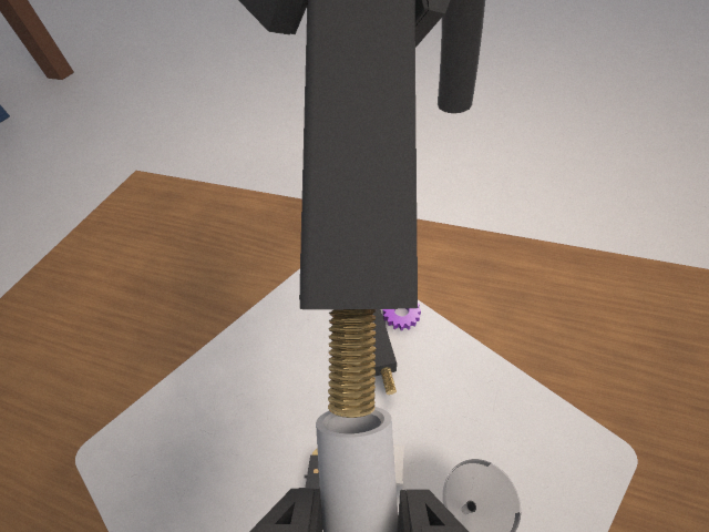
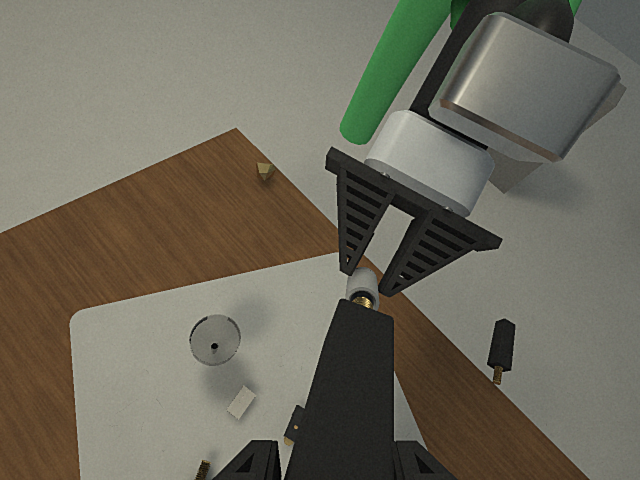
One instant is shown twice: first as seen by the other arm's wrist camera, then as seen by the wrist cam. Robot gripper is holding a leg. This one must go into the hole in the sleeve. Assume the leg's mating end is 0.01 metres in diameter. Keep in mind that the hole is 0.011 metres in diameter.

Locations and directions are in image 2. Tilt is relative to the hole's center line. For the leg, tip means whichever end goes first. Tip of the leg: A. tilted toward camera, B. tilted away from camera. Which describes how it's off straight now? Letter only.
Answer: B
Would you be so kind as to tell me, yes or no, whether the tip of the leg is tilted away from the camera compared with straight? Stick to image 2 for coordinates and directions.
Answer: Yes
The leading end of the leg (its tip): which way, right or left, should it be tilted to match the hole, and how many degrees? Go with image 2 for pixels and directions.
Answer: Left, 4°
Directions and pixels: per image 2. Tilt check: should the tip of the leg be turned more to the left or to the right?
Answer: left
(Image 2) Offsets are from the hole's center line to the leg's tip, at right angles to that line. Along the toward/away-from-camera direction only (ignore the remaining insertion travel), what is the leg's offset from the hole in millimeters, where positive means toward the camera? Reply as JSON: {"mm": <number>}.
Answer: {"mm": -0.9}
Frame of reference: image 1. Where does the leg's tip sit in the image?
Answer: [351, 408]
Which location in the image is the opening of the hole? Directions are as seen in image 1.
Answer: [353, 419]
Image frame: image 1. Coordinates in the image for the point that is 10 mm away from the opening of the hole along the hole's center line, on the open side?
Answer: [350, 370]
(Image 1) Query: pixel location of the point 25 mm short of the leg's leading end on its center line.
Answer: [352, 287]
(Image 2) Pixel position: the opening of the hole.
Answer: [361, 302]
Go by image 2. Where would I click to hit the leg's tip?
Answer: [361, 306]
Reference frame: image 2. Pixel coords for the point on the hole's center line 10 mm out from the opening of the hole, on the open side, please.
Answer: [361, 313]
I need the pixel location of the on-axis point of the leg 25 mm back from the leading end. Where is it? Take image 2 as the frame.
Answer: [357, 335]
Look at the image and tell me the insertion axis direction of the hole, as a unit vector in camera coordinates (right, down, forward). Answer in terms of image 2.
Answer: [0.12, -0.28, 0.95]
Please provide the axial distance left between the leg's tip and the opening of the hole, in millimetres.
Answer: 2.0 mm
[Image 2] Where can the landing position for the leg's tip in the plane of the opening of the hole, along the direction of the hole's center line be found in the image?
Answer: [361, 304]
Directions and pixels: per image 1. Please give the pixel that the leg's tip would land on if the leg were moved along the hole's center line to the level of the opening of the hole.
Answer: [352, 418]
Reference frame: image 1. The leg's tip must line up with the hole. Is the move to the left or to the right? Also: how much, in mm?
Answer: Right, 0.3 mm
